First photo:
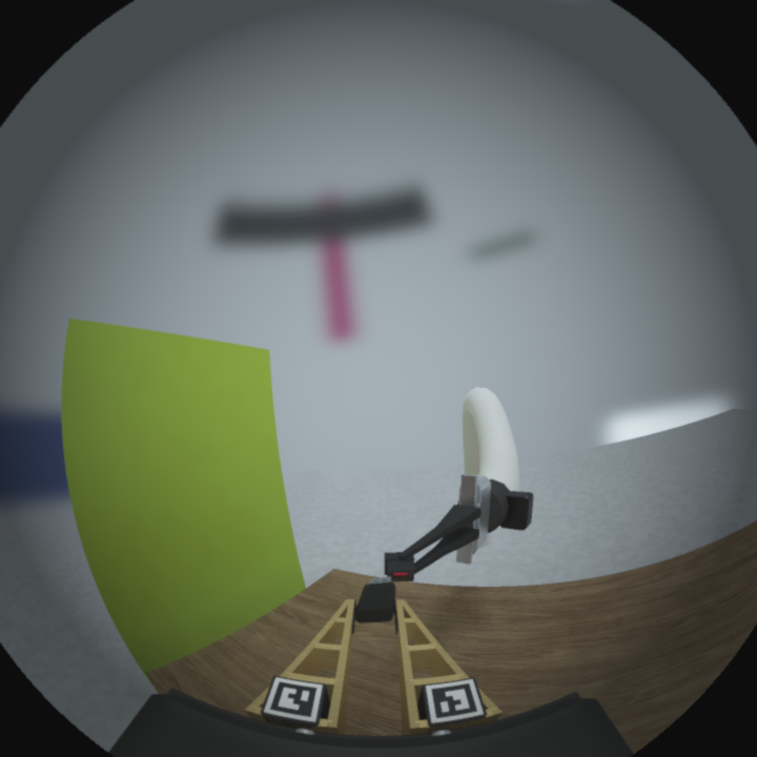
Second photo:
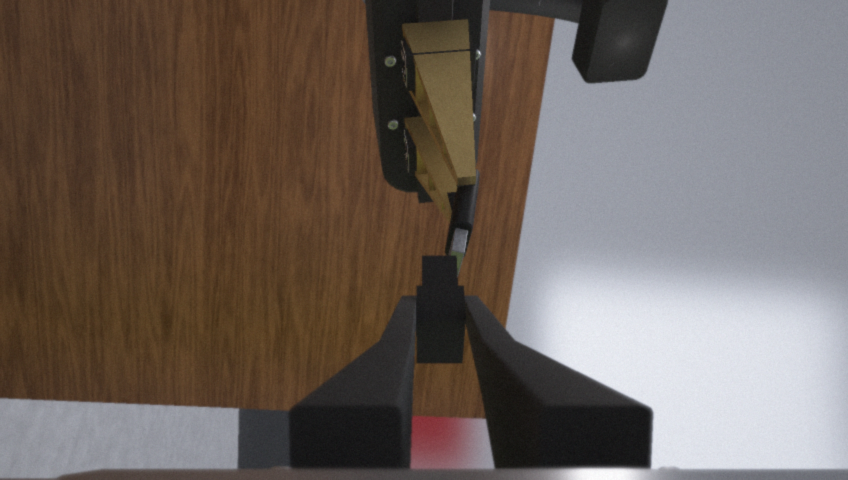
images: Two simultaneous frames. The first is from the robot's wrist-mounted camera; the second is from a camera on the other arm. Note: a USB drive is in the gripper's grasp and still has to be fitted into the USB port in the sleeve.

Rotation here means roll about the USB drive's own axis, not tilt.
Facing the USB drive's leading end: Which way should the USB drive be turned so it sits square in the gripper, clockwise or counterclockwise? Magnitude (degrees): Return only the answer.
counterclockwise, 9°
